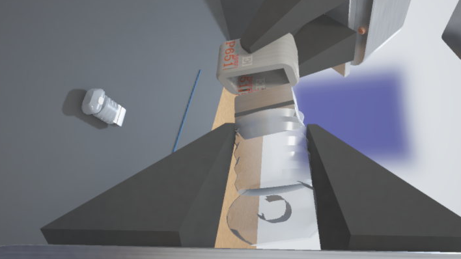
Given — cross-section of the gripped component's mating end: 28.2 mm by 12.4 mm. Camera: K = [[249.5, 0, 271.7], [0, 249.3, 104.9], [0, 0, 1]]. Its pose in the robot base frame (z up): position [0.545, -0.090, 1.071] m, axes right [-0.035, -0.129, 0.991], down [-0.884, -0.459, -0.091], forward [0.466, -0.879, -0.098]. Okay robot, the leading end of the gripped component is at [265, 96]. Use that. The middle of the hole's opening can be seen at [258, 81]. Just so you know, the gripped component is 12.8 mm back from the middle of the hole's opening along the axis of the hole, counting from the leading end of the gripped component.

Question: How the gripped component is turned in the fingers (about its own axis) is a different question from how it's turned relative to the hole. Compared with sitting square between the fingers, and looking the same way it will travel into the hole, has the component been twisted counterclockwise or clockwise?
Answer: counterclockwise

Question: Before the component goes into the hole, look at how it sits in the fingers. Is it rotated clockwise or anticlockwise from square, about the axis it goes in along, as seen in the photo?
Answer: It's rotated anticlockwise from square.

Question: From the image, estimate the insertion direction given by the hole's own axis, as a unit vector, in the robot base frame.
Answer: [1.00, 0.00, 0.03]

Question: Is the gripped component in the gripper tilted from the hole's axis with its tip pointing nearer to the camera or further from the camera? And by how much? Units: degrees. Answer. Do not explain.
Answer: Further, 5°

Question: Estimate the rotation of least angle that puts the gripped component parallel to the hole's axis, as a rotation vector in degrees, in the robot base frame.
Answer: [0, -6, 4]

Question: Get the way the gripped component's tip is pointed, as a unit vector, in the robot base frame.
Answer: [0.99, -0.07, -0.08]

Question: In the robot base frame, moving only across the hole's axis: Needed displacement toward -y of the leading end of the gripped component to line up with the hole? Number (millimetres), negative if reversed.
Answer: +5.4

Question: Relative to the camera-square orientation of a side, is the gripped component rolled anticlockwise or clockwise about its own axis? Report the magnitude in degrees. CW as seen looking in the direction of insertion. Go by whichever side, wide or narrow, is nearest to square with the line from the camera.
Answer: Anticlockwise, 13°

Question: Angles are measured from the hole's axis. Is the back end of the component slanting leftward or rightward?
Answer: It slants rightward.

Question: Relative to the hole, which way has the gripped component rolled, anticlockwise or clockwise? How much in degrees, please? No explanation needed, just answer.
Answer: Clockwise, 1°

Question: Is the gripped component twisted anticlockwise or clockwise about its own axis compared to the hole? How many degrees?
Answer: Clockwise, 1°

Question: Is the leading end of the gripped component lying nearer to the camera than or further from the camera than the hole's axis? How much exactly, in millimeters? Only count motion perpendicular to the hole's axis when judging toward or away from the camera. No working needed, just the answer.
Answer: Nearer, 6.1 mm

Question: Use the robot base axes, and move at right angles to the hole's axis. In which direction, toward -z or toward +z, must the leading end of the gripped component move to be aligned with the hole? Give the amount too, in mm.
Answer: -z, 4.6 mm

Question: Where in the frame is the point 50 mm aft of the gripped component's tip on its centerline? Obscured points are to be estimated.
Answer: [276, 201]

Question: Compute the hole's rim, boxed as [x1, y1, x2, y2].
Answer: [225, 67, 290, 92]

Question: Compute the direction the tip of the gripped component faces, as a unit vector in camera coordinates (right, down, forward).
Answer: [-0.10, -0.84, 0.54]

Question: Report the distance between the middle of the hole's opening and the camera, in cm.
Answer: 13.6 cm

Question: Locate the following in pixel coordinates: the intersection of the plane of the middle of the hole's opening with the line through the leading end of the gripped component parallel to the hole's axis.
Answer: [265, 74]

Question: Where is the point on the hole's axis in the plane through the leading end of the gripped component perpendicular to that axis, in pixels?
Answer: [258, 101]

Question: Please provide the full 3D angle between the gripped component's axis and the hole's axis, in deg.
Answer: 7°

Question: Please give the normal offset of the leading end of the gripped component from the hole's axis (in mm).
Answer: 7.1 mm
